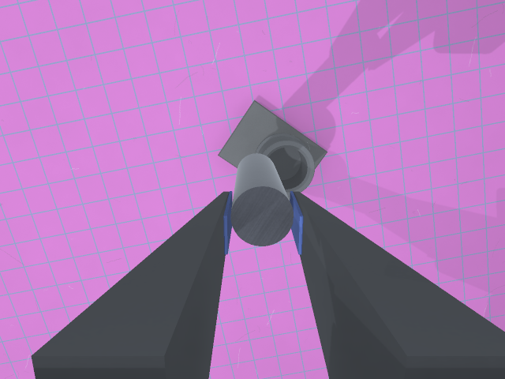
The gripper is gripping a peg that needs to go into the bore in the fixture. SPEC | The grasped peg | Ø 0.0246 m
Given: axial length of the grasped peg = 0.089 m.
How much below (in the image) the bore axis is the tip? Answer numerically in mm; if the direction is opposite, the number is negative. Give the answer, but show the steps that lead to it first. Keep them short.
Tip at [256, 172], bore at [286, 169]
Gap along the axis ≈ 20.0 mm
Pushed straight in, it lands at [255, 167]
Its miss has a component of 2.0 px up in the image
Scale that way ≈ 1.43 px/mm
Offset = 2.0 / 1.43 = 1.4 mm
Final answer: -1.4
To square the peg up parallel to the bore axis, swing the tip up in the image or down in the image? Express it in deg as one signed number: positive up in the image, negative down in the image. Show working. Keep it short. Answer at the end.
Tip at [256, 172]
50 mm back along its center line: [258, 192]
If it were straight, that would be at [259, 191]
The difference has a component of 1.0 px down in the image
At about 1.96 px/mm, that's 1.0 / 1.96 = 0.5 mm
Its tail end leans asin(0.5 / 50) = 1° that way, so its tip points up in the image
Final answer: -1
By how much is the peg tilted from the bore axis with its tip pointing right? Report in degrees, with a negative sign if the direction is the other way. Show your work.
Tip at [256, 172]
50 mm back along its center line: [258, 192]
If it were straight, that would be at [259, 191]
The difference has a component of 0.1 px left
At about 2.01 px/mm, that's 0.1 / 2.01 = 0.0 mm
Its tail end leans asin(0.0 / 50) = 0° that way
Final answer: 0
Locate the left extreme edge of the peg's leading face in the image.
[236, 172]
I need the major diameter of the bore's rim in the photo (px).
43 px
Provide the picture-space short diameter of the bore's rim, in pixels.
42 px
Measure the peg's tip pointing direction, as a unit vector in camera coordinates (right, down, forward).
[-0.02, -0.24, 0.97]
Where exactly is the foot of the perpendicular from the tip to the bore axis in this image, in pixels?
[290, 174]
